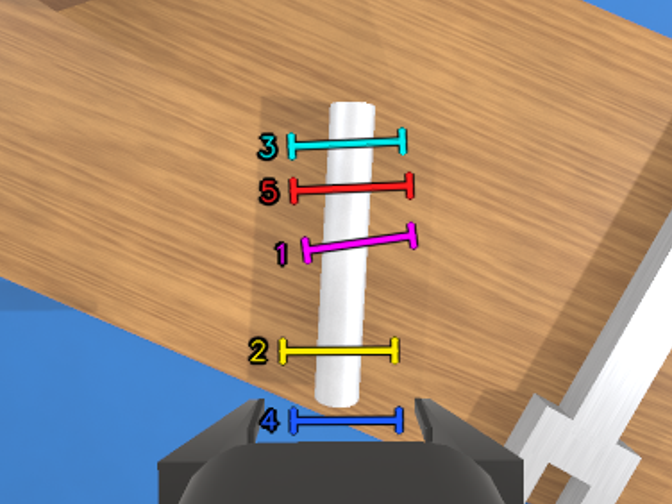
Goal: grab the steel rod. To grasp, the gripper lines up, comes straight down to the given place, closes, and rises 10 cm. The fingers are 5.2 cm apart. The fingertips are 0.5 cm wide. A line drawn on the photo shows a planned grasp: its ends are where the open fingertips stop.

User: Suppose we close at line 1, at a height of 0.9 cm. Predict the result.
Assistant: It's held firmly, and lifts cleanly.
